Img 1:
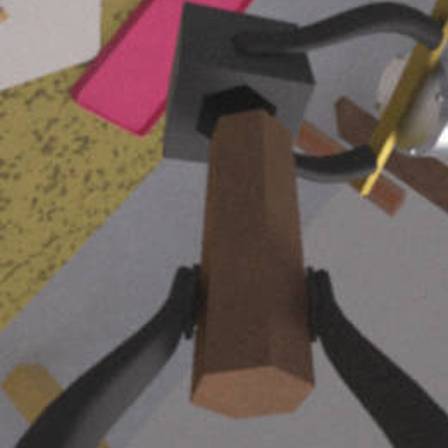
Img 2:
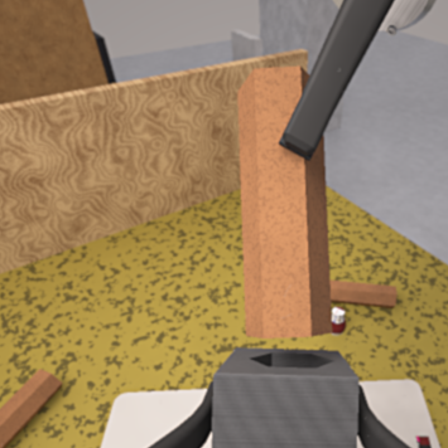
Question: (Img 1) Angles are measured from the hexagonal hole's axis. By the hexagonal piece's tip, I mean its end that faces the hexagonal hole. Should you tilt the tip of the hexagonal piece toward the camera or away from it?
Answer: away
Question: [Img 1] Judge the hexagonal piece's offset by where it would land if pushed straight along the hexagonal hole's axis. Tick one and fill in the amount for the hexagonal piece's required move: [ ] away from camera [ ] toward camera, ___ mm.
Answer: Toward camera, 3.2 mm
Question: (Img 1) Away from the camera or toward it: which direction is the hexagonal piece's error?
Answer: Away from the camera.
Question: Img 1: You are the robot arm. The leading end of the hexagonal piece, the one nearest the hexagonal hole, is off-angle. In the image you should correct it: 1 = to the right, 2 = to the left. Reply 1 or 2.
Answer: 2
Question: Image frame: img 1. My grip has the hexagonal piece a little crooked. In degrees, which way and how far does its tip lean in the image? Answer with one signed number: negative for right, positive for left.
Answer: -4°
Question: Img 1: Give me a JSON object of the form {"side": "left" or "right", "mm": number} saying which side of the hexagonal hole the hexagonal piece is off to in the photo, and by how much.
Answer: {"side": "right", "mm": 5.0}
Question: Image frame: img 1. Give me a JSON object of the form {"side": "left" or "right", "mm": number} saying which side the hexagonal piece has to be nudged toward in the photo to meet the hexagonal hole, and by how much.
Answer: {"side": "left", "mm": 5.0}
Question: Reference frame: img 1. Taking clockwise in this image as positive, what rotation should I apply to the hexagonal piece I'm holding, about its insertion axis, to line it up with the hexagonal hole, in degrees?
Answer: -2°
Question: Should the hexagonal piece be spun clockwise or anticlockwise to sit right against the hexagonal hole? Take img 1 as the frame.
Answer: anticlockwise
